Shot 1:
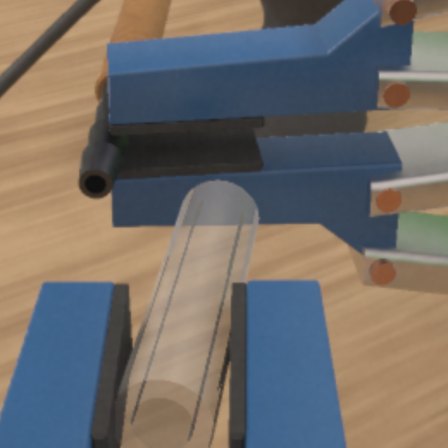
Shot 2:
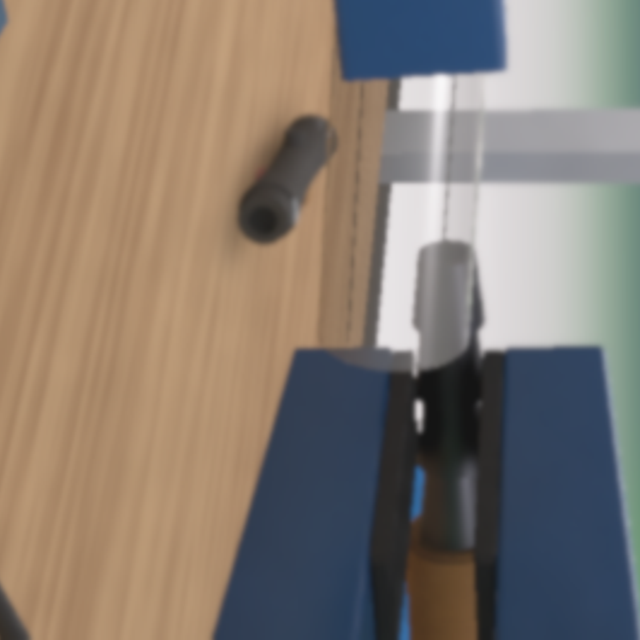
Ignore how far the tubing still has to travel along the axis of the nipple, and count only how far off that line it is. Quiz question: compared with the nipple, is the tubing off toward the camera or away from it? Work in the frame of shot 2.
Toward it

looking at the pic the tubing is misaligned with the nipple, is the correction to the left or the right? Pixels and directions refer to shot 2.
to the right

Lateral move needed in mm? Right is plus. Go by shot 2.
4.9 mm

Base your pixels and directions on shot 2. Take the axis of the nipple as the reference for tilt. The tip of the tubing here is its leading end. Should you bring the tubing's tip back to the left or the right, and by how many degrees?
The right, 5°

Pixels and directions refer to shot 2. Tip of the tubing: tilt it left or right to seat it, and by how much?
Right by 5°

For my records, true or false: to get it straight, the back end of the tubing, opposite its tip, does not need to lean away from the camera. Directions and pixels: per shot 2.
True

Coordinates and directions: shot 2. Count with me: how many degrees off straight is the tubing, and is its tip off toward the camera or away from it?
4 degrees, toward the camera.
